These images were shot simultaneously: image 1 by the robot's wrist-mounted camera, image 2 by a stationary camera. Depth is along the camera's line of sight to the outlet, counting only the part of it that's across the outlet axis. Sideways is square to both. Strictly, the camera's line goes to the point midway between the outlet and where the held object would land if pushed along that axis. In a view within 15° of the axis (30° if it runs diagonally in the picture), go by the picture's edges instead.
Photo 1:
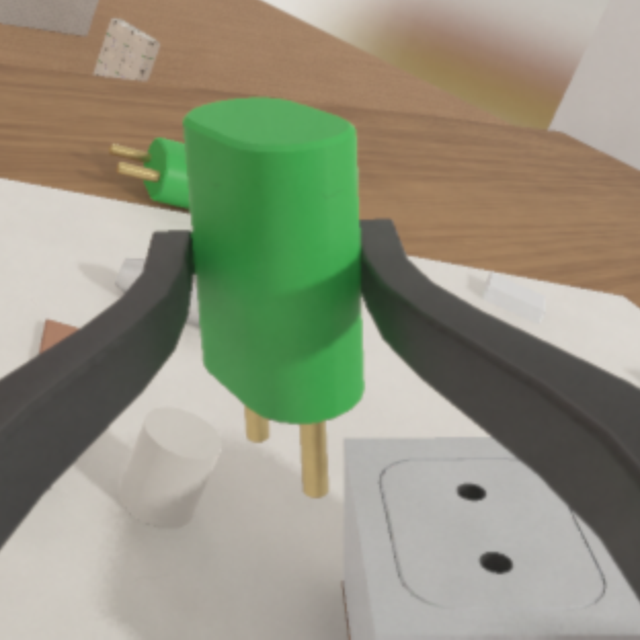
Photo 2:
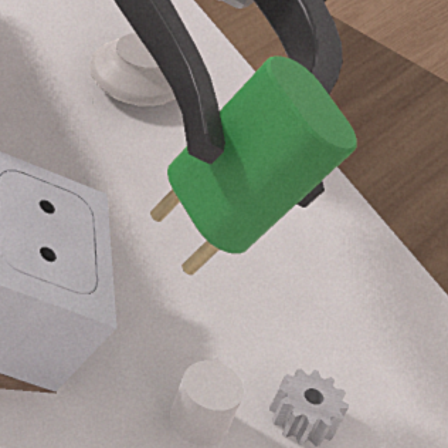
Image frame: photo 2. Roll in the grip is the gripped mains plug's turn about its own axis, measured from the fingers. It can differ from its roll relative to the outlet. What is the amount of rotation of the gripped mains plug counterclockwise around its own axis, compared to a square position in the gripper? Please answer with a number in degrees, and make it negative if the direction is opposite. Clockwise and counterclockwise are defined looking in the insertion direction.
29.2
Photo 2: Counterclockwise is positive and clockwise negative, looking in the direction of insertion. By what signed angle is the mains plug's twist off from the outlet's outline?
+29.2°
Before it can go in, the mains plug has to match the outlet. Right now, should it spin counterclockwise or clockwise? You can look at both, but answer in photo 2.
clockwise
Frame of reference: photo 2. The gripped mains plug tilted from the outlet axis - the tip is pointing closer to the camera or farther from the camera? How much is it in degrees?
1.2° closer
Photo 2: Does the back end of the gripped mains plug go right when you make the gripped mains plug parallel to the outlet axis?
No
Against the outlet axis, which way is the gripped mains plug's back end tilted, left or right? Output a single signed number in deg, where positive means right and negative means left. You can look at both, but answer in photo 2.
1.8
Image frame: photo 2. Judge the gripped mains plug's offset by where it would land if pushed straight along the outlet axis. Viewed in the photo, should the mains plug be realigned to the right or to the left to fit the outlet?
Left
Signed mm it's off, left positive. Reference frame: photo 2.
-29.1 mm
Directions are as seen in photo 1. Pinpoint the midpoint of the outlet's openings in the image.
[482, 525]
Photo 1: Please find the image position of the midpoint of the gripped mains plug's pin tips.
[285, 463]
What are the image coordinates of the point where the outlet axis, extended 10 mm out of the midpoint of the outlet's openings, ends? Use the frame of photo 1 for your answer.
[485, 475]
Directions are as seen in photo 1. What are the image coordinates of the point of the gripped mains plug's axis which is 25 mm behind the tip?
[277, 330]
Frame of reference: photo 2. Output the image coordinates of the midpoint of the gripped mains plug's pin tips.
[170, 243]
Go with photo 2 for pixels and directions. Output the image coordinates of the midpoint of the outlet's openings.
[47, 230]
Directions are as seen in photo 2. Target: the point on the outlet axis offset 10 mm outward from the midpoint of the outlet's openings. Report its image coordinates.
[65, 208]
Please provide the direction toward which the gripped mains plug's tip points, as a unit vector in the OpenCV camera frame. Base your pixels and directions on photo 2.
[-0.47, 0.61, 0.64]
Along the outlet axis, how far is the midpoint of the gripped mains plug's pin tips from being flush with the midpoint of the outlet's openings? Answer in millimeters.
12.4 mm
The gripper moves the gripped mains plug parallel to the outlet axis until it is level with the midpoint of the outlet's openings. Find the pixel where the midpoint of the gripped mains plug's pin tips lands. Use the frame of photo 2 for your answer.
[147, 268]
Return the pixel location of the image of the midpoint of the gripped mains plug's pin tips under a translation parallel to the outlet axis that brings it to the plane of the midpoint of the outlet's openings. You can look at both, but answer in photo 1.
[286, 526]
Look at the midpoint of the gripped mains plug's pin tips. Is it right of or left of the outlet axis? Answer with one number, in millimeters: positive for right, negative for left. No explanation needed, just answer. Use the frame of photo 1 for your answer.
-33.5
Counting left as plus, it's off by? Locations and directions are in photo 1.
33.5 mm
